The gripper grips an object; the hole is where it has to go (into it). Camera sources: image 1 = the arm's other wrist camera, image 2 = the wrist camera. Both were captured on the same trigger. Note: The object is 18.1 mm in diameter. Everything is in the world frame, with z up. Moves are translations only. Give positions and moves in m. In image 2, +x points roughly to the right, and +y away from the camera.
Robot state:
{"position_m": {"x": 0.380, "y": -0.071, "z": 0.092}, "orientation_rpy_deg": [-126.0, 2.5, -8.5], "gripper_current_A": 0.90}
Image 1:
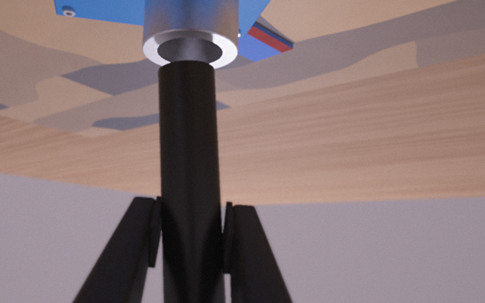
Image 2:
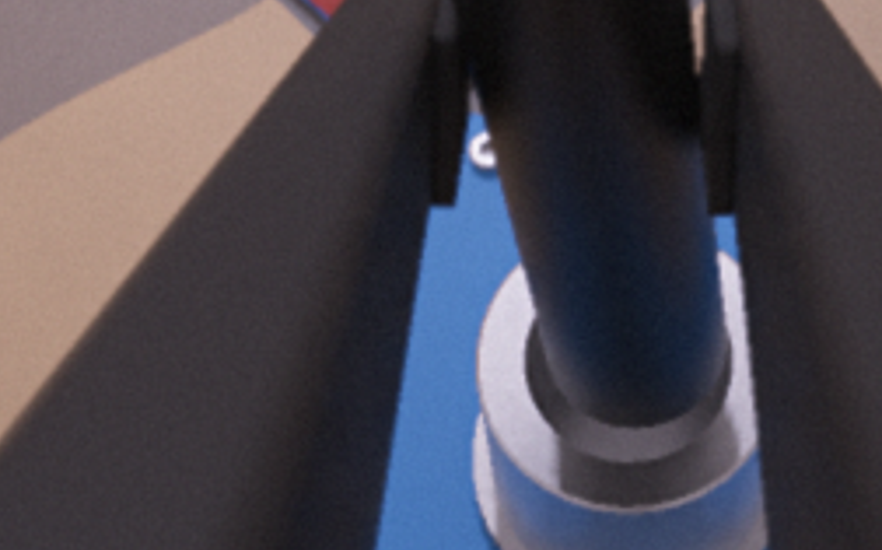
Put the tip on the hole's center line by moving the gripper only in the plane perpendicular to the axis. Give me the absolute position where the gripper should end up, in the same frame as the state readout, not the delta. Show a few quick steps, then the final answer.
Now at {"x": 0.380, "y": -0.071, "z": 0.092}
Move by {"x": -0.001, "y": 0.001, "z": 0.000}
x: 0.380 - 0.001 = 0.379
y: -0.071 + 0.001 = -0.070
z: 0.092 + 0.000 = 0.092
Final answer: {"x": 0.379, "y": -0.070, "z": 0.092}

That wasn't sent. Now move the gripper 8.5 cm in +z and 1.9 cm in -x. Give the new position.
{"x": 0.361, "y": -0.071, "z": 0.177}
